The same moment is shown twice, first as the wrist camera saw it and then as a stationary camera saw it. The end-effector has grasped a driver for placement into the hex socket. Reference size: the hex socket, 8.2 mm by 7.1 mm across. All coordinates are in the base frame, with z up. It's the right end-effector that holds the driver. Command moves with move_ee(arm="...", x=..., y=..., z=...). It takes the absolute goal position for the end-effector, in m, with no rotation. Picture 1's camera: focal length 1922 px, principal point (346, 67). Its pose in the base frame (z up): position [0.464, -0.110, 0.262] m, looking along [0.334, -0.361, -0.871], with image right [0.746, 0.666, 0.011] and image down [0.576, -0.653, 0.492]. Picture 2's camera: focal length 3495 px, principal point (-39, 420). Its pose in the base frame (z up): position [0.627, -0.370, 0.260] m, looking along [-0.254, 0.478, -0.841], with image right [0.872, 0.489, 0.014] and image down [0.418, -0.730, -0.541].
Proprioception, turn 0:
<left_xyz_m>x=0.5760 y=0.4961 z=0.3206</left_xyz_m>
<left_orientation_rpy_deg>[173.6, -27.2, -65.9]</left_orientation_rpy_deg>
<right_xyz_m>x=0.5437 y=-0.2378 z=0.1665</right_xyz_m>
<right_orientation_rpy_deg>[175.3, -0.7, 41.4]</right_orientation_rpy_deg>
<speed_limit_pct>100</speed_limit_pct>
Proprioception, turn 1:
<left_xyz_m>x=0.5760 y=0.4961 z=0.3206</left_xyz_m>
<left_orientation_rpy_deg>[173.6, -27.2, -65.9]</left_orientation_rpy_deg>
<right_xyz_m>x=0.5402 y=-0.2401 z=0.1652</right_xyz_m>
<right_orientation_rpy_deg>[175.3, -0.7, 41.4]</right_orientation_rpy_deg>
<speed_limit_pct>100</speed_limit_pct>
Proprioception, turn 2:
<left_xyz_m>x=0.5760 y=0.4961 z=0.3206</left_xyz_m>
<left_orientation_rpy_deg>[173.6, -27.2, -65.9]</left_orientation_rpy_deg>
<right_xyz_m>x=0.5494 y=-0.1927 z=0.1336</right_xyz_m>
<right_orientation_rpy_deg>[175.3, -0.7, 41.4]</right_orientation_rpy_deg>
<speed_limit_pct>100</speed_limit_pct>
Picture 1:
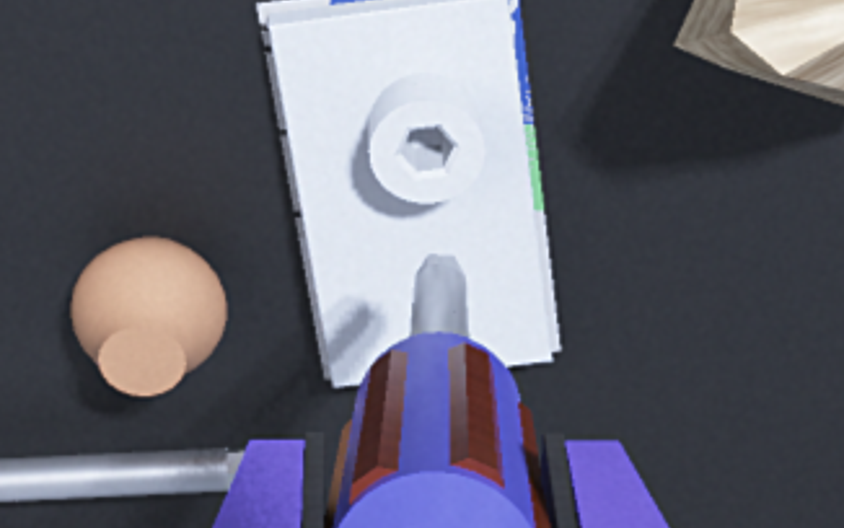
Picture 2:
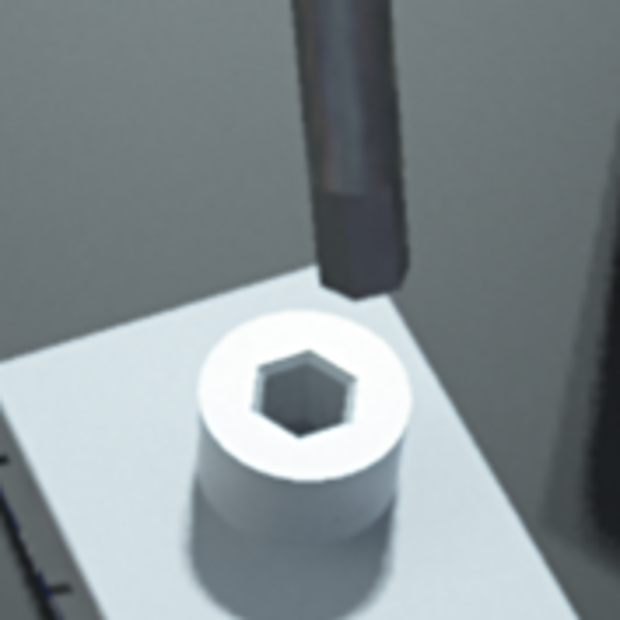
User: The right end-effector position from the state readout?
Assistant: x=0.5494 y=-0.1927 z=0.1336

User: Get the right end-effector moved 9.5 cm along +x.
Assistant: move_ee(arm="right", x=0.6444, y=-0.1927, z=0.1336)

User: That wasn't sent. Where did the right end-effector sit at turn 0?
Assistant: x=0.5437 y=-0.2378 z=0.1665

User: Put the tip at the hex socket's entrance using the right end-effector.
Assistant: move_ee(arm="right", x=0.5450, y=-0.1891, z=0.1097)
